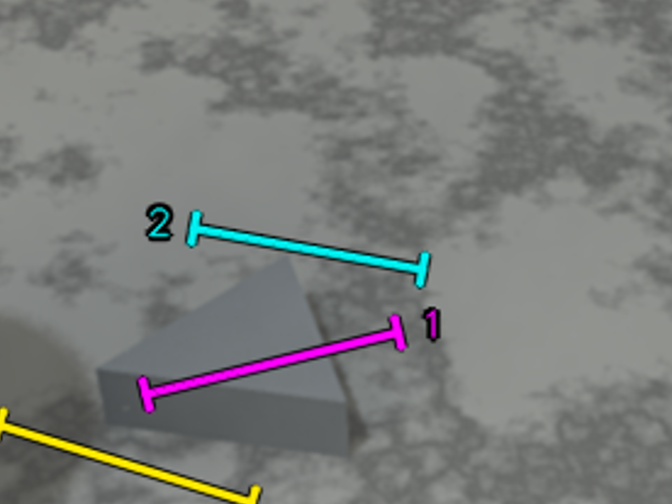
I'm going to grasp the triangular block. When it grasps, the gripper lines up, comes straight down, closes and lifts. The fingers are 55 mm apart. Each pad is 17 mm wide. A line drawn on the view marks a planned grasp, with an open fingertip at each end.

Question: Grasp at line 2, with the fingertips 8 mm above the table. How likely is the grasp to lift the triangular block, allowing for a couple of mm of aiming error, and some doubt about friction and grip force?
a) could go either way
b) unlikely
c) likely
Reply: b
